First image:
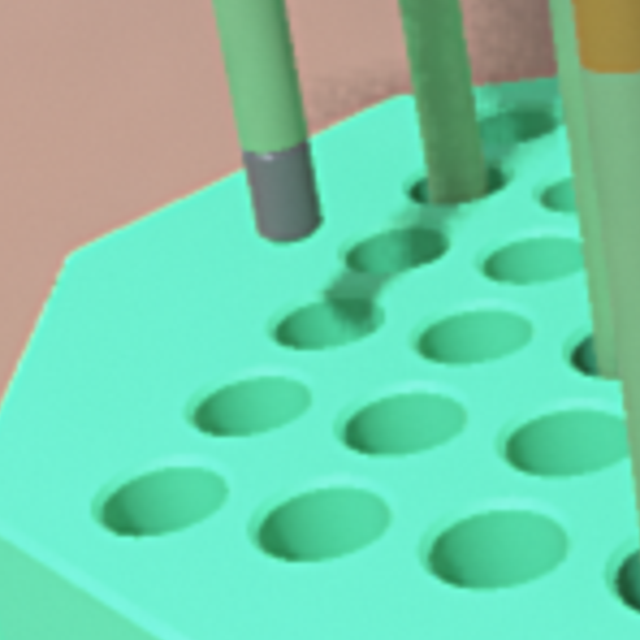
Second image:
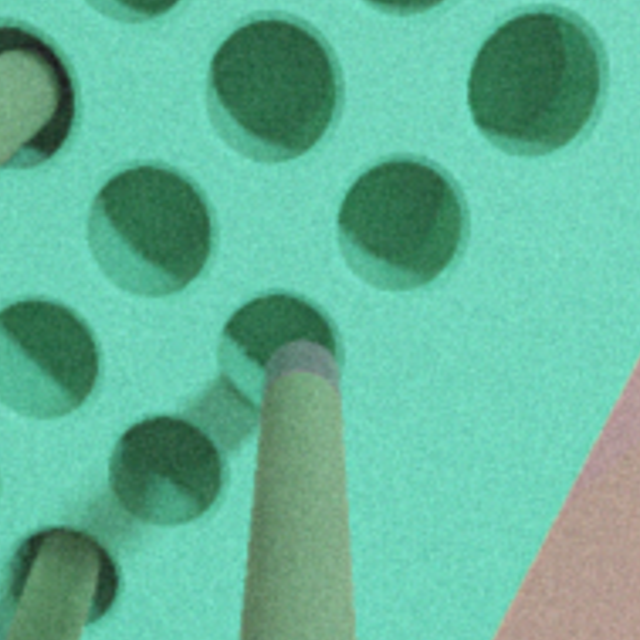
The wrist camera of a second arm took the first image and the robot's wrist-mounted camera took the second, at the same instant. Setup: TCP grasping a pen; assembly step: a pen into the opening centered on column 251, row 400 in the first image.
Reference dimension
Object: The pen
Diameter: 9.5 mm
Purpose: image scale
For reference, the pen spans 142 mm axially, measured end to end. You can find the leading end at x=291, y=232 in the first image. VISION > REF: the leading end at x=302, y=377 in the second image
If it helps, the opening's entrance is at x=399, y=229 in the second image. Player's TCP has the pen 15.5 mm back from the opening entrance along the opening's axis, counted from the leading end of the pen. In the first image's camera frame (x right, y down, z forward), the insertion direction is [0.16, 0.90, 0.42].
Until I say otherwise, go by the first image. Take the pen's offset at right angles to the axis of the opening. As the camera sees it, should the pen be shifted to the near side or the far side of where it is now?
the near side
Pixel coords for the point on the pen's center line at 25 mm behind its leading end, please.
x=260, y=64
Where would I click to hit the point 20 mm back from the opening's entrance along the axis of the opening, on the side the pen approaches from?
x=222, y=268
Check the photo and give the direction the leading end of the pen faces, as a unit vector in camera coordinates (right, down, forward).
[0.15, 0.90, 0.41]
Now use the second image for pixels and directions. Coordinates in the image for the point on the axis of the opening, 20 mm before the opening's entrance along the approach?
x=411, y=264
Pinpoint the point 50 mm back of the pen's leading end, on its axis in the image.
x=299, y=531
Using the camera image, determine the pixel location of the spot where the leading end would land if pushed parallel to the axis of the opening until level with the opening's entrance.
x=300, y=343
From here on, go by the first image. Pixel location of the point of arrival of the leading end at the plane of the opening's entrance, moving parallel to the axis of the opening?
x=310, y=329
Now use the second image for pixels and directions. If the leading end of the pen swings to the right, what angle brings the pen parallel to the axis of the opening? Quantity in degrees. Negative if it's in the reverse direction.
-0.9
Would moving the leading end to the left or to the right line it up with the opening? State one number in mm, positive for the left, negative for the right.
-12.5
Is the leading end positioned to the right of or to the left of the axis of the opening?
Left
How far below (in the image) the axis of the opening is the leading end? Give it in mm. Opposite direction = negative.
14.6
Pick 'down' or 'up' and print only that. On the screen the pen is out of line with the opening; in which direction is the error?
down
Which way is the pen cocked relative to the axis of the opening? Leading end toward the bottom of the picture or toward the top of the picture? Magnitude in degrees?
Up, 0.1°
